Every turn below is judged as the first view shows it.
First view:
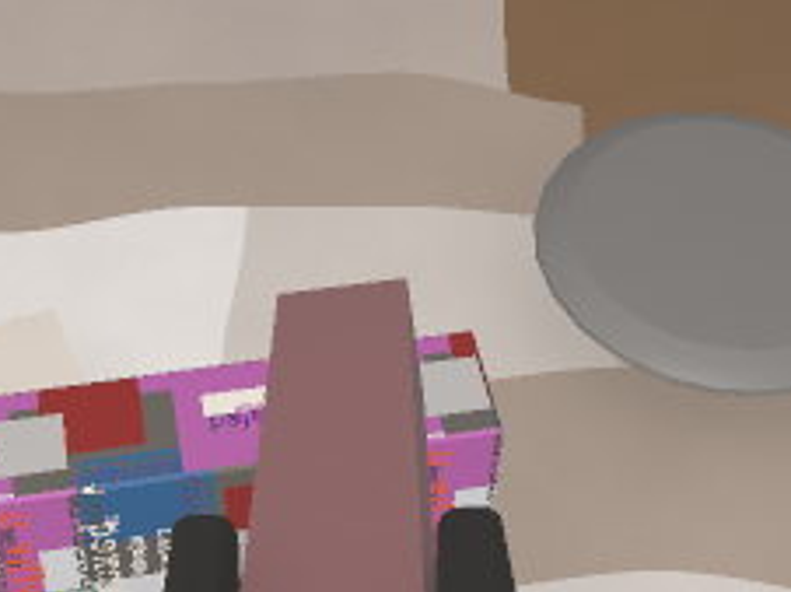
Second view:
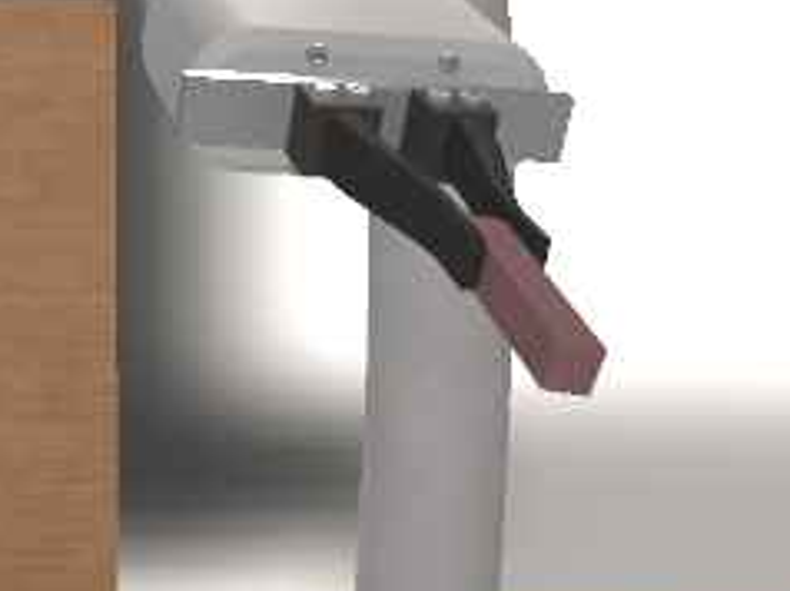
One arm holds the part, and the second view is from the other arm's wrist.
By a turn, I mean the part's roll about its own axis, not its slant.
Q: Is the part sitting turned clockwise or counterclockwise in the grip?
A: Counterclockwise

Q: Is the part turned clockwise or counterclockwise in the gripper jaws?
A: Counterclockwise

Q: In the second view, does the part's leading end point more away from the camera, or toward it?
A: Toward
